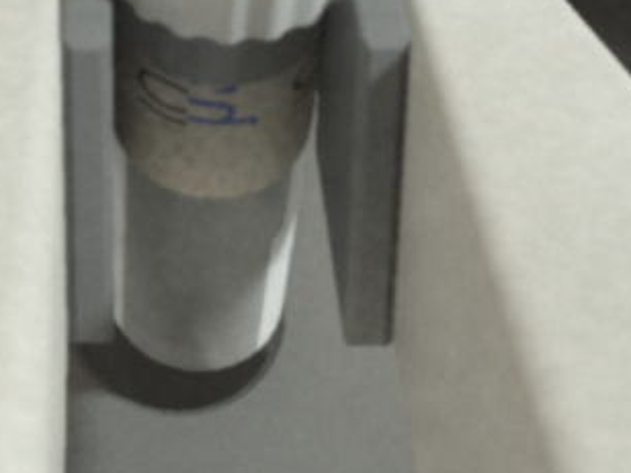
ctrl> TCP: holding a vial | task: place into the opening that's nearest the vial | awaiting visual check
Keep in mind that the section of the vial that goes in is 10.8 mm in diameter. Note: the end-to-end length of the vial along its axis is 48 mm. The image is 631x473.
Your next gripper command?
Move the vial 1.3 mm left. Then guide it straight in.
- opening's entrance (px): [173, 311]
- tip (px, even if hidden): [194, 296]
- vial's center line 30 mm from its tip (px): [216, 43]
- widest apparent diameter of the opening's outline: 205 px
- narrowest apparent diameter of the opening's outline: 185 px
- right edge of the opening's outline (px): [275, 319]
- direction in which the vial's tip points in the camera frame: [0.07, 0.59, 0.80]
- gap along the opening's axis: 3.6 mm
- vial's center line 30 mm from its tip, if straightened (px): [209, 43]
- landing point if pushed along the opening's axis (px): [193, 321]
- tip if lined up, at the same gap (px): [174, 286]
